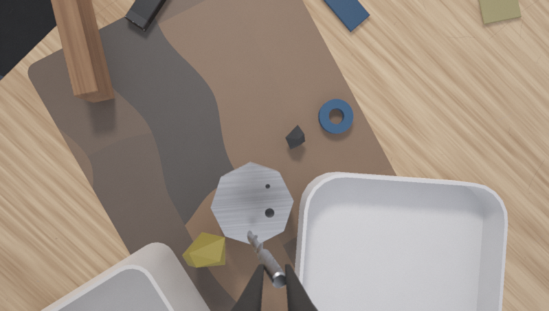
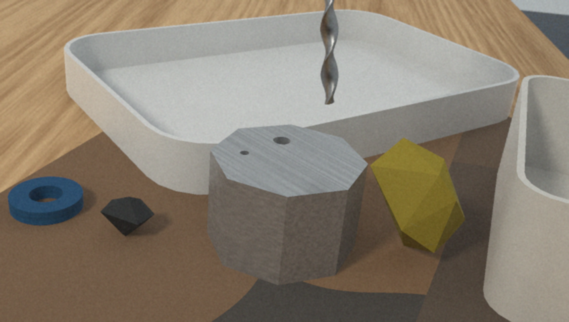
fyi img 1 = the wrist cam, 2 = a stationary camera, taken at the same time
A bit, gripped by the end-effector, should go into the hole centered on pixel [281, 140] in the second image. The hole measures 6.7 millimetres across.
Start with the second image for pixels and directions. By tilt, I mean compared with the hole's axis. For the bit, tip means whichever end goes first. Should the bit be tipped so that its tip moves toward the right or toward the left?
Its tip should move toward the left.

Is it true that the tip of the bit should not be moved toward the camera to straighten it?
Yes

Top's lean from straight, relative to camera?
8° away from the camera.

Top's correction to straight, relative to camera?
8° toward the camera.

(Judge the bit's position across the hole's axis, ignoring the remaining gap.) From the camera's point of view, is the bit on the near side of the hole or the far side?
The near side.

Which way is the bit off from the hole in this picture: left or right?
right

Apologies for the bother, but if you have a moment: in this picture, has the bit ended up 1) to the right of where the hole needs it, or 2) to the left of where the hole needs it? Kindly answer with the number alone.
1
